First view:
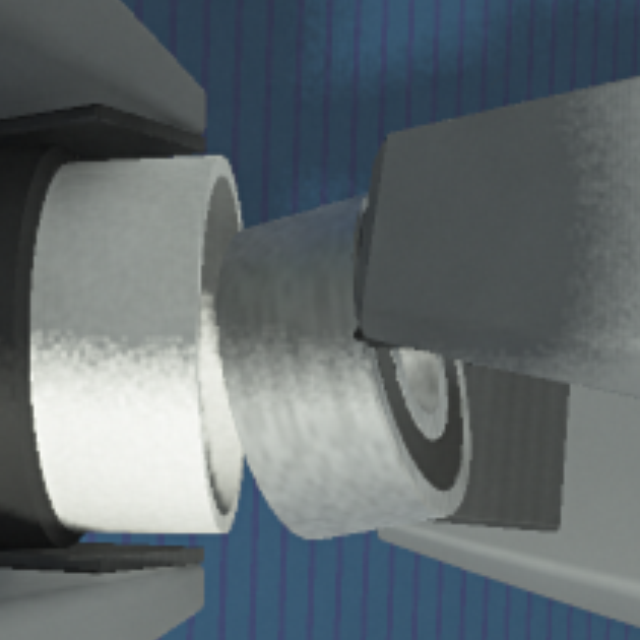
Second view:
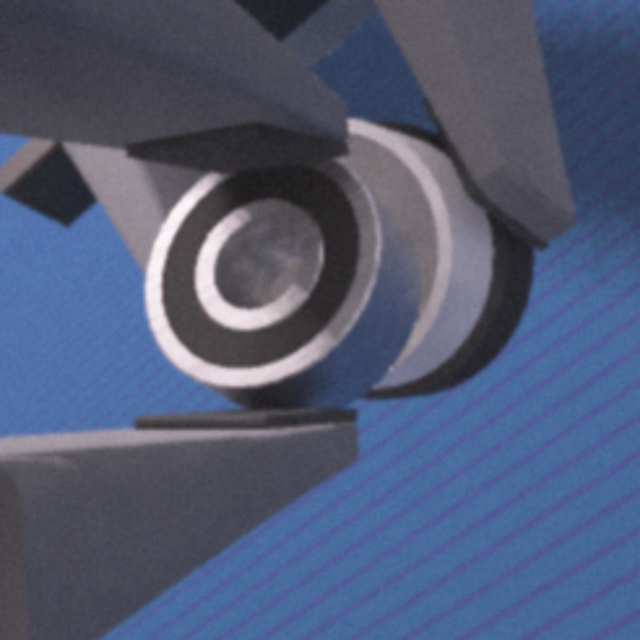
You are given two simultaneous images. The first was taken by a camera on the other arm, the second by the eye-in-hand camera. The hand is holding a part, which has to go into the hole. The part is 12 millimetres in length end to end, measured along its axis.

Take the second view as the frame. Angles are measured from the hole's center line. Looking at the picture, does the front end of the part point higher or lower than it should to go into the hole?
lower
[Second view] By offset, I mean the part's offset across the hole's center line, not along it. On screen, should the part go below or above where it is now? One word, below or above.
above
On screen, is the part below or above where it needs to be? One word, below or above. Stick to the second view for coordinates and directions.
below
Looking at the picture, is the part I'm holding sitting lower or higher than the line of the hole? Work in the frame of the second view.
lower
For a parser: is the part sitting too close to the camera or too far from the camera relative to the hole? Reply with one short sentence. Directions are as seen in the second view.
It is too close to the camera.
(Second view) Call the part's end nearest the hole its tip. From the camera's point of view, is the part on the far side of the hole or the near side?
The near side
